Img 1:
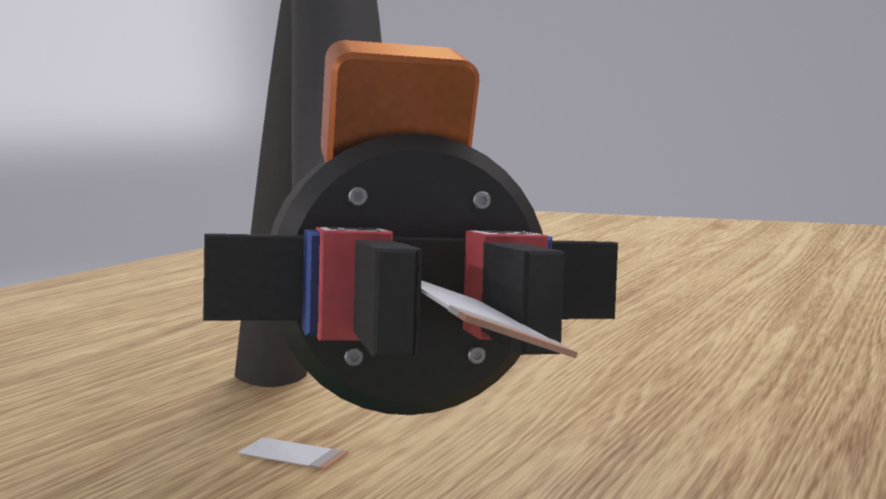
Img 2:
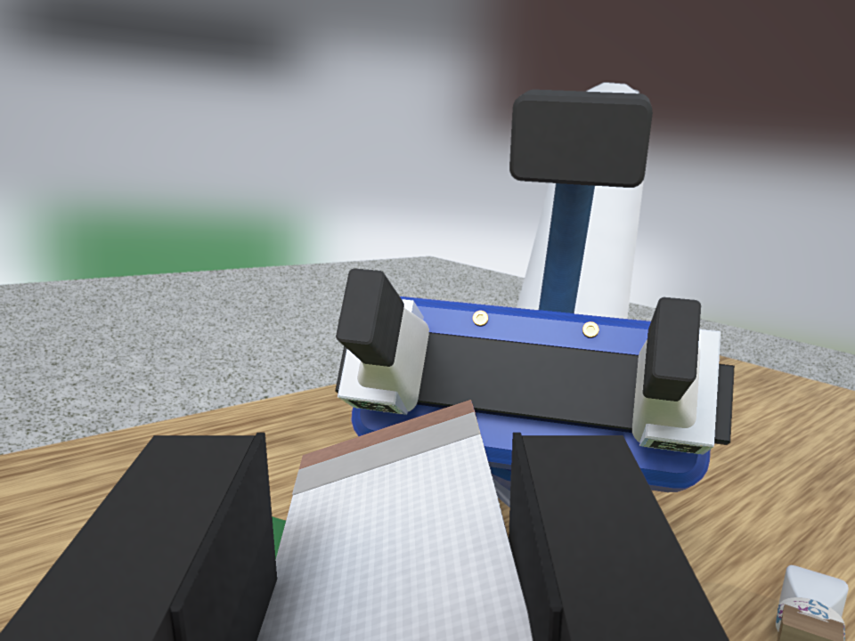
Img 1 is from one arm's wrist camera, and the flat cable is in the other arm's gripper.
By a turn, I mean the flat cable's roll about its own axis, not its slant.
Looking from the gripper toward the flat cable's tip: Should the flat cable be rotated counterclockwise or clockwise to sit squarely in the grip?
clockwise
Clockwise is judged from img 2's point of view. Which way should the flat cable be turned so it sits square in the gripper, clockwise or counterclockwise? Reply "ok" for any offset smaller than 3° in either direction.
clockwise
